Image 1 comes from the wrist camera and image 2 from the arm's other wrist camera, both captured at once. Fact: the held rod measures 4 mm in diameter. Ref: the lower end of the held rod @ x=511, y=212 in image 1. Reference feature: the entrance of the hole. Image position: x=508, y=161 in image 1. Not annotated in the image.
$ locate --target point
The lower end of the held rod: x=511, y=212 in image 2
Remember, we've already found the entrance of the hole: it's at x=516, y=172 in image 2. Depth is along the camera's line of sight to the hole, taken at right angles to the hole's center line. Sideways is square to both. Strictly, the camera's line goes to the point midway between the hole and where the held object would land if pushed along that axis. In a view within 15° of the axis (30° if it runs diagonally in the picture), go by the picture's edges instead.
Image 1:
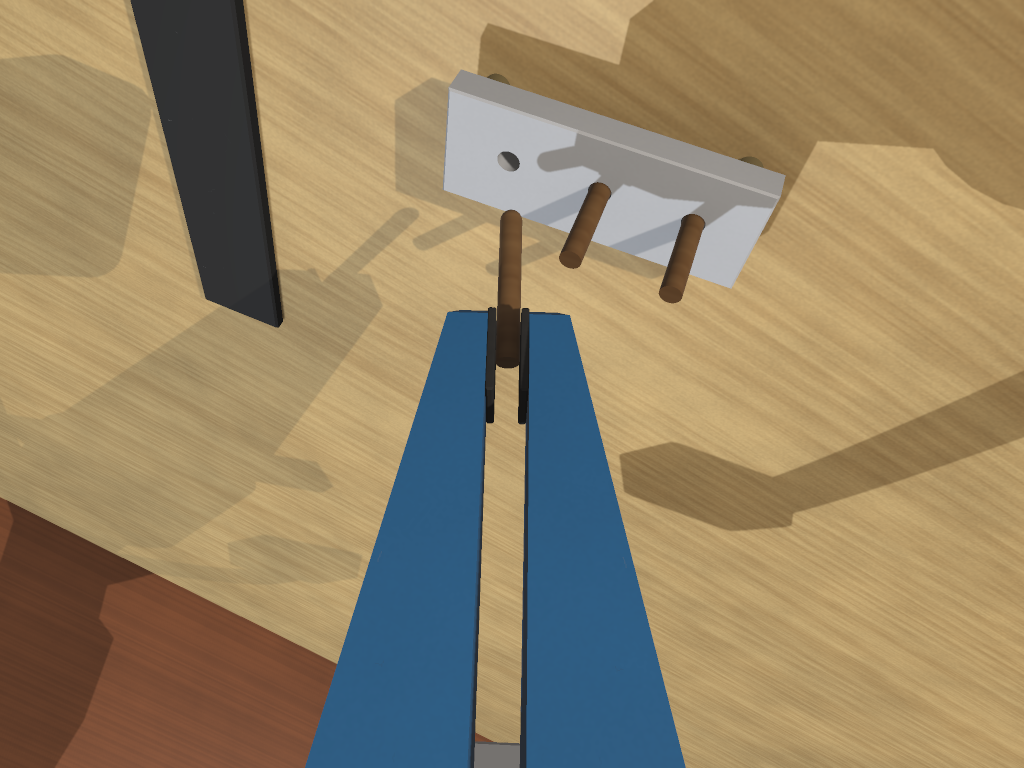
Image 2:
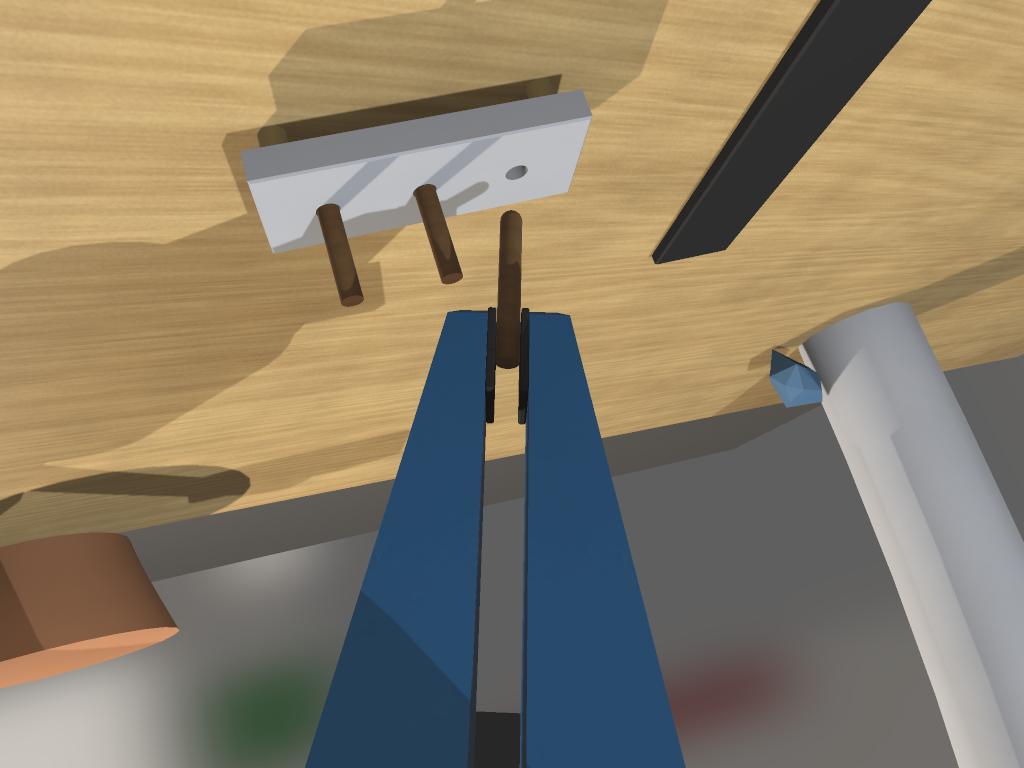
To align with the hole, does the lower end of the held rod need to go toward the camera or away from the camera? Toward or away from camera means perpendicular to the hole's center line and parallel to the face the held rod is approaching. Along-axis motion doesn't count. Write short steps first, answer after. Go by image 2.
Image 2: leading end at x=511, y=212, hole at x=516, y=172
Image 1: leading end at x=511, y=212, hole at x=508, y=161
Let g be the gap along the axis, d the offset away from image 2's camera, and s the offset to the right in image 2
s ≈ -3.4 mm
In image 2 it looks 6.3 mm out along the axis: 0.86 g + 0.51 d + 0.01 s = 6.3
In image 1 it looks 7.4 mm out along the axis: 0.67 g - 0.62 d + 0.41 s = 7.4
Solving: g = 9.6 mm, d = -3.8 mm
Answer: away
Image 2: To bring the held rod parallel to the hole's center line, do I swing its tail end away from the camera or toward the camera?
away
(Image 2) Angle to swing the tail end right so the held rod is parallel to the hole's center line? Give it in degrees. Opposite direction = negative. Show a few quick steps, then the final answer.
Leading end at x=511, y=212
30 mm back along its center line: x=507, y=356
If it were straight, that would be at x=563, y=361
The difference has a component of 49.4 px left
At about 5.93 px/mm, that's 49.4 / 5.93 = 8.3 mm
Its tail end leans asin(8.3 / 30) = 16° that way, so its leading end points right
Answer: +16
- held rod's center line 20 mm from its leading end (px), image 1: x=509, y=305
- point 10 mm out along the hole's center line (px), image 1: x=489, y=194
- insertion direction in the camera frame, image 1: [0.33, -0.76, 0.56]
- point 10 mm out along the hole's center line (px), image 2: x=532, y=217
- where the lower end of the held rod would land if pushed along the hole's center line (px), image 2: x=496, y=168
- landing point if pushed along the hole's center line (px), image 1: x=528, y=179
